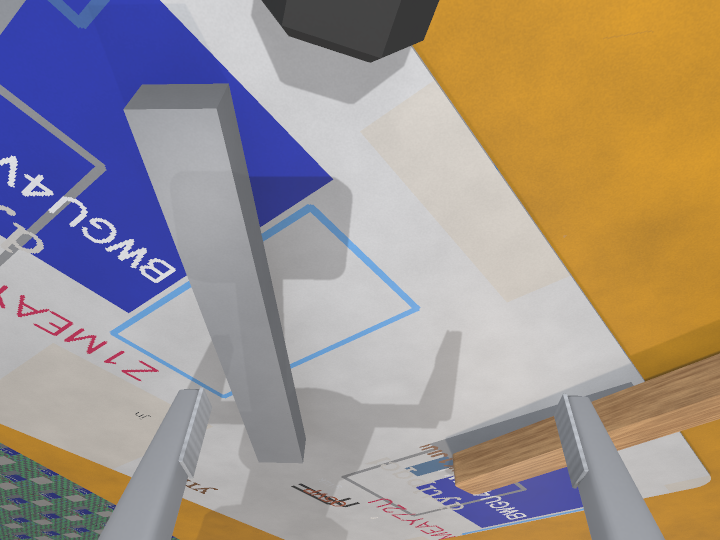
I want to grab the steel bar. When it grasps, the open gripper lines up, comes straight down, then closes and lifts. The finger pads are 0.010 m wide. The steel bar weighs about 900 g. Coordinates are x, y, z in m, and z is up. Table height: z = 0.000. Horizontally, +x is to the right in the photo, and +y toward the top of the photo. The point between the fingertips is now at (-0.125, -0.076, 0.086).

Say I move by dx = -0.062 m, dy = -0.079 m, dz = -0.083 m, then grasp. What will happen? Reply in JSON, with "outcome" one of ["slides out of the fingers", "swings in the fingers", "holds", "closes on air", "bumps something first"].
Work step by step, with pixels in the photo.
Open fingertips: (159, 330) and (344, 332)
Their height above the table: 0.003 m
Way in: clear.
The fingers overlap it by 0.013 m from their tips.
Width at the pads: 0.028 m
Once gripped, the pads press on it head-on.
Weight: about 900 g
Center of mass: (248, 335), 0.004 m horizontally from the middle of where it's gripped
The pads can hold that.
Answer: {"outcome": "holds"}
